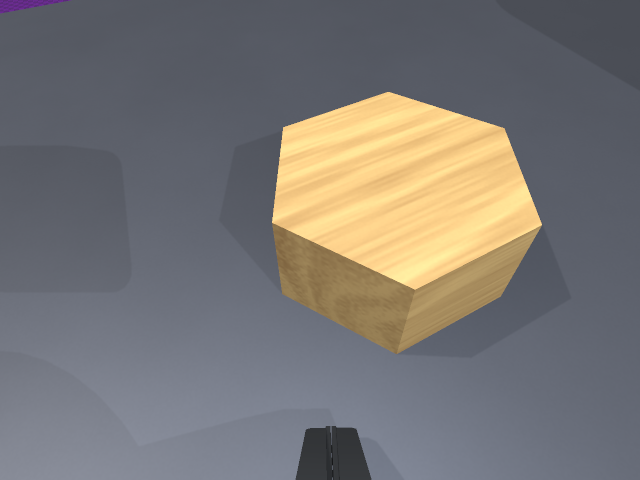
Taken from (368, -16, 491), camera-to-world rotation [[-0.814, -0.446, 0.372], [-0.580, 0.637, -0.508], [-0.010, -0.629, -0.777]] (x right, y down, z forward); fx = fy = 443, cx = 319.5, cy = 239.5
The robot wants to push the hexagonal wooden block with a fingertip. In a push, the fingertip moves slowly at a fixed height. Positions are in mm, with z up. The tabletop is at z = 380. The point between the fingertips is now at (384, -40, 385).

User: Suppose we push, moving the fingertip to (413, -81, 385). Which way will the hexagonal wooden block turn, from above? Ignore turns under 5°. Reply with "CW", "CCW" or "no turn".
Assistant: CW

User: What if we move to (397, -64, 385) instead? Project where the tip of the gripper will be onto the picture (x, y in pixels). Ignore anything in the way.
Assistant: (340, 328)

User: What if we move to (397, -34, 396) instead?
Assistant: (263, 411)

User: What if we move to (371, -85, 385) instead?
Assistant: (464, 323)
